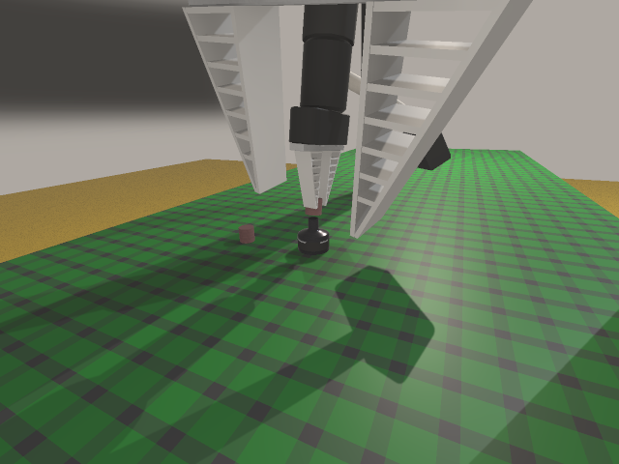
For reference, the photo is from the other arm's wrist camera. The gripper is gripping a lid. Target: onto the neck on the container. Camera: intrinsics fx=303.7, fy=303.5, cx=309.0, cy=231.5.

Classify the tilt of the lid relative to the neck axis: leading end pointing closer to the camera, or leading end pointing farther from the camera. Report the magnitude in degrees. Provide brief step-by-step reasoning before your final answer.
If it were straight, the lid would be seen about 72° from end-on
It's seen about 81° from end-on
Its rear end leans 81 - 72 = 9° farther from the camera, so its leading end points closer to the camera
So: closer, 9°

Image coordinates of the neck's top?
(313, 218)

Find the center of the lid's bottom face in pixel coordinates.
(313, 214)

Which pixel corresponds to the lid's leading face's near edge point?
(313, 215)

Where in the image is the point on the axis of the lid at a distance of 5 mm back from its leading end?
(313, 209)

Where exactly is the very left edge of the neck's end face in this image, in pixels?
(307, 218)

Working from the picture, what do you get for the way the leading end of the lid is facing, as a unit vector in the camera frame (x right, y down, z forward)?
[-0.06, 0.97, 0.22]

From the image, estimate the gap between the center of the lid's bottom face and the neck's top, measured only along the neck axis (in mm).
4.2 mm

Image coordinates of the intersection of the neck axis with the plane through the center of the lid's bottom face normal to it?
(313, 214)

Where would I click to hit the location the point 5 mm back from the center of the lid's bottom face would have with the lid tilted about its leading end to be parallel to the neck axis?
(313, 209)

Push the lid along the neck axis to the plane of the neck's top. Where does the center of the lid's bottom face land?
(313, 218)
